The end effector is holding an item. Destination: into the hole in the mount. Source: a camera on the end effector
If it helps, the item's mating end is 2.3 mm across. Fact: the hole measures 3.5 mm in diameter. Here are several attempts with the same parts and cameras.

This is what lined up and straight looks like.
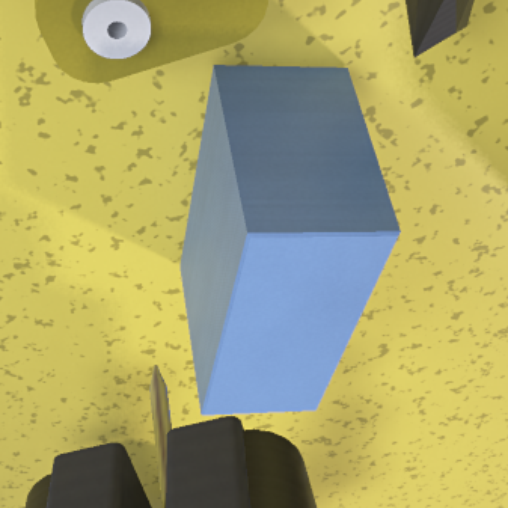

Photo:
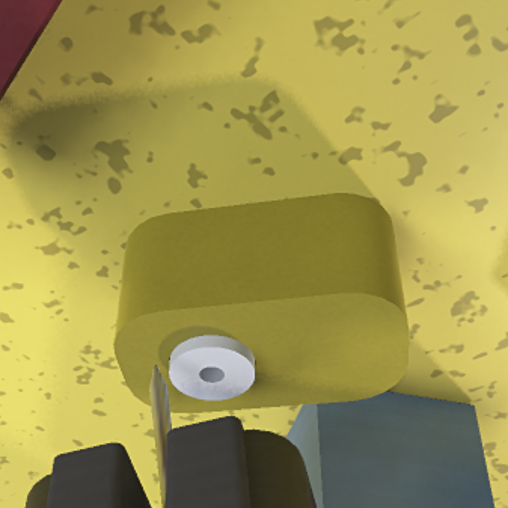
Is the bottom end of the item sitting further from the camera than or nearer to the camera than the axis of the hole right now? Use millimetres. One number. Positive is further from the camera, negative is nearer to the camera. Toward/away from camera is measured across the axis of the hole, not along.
-5
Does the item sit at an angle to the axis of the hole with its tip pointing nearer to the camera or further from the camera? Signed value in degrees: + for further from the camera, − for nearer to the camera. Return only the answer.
-5.7
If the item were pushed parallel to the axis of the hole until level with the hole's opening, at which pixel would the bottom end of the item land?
(156, 350)

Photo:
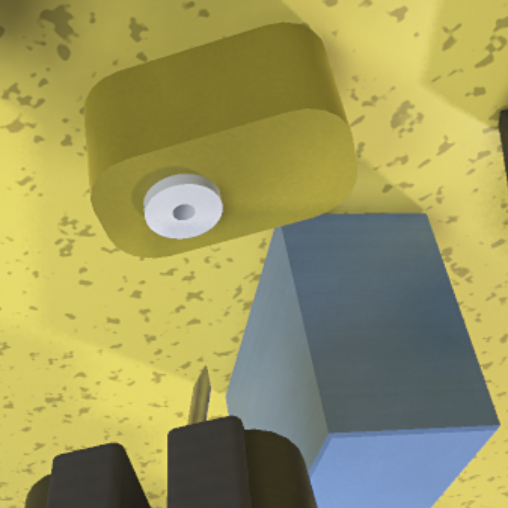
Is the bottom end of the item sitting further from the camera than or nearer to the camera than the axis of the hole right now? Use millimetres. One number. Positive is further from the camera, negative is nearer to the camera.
-1
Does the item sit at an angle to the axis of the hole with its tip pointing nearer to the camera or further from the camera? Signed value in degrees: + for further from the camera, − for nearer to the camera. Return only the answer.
+4.4
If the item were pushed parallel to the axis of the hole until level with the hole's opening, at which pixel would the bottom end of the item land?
(181, 205)

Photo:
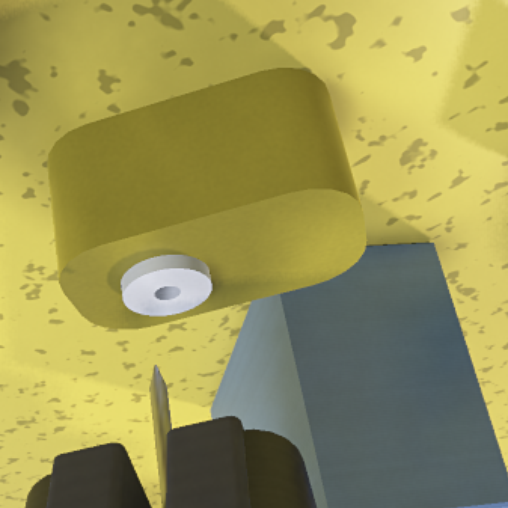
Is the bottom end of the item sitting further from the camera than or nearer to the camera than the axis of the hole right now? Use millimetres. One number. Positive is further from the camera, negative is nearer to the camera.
+4
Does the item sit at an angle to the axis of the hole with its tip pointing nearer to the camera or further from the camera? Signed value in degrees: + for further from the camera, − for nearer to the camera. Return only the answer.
+7.0
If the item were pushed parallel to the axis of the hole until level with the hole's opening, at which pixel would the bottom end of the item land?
(147, 311)

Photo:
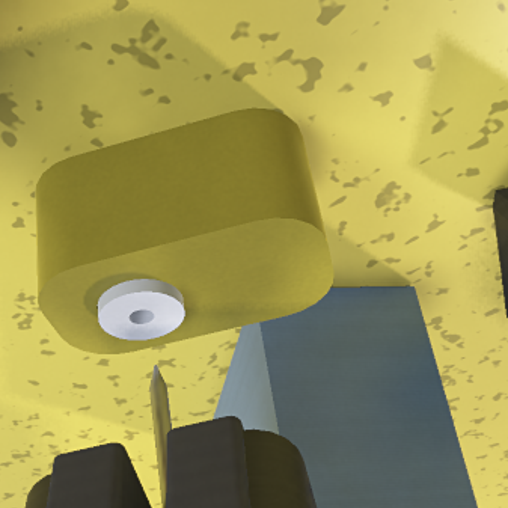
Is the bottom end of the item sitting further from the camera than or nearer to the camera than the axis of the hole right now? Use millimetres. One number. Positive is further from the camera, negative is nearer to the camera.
-1
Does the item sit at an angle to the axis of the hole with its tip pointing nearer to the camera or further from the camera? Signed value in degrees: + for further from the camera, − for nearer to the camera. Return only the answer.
+2.4
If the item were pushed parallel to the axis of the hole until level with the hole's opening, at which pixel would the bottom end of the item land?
(150, 312)

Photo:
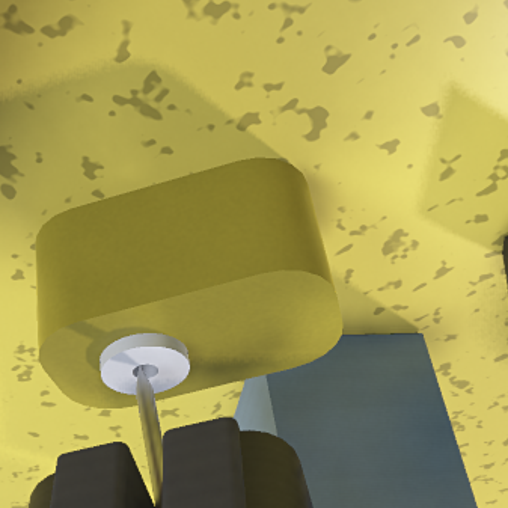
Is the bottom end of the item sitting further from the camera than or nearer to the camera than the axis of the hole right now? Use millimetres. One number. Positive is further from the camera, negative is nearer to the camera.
-1
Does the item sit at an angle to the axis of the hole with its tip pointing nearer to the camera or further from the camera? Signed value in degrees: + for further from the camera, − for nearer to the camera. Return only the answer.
-0.7
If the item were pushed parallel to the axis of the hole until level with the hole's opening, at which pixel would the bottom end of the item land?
(140, 366)
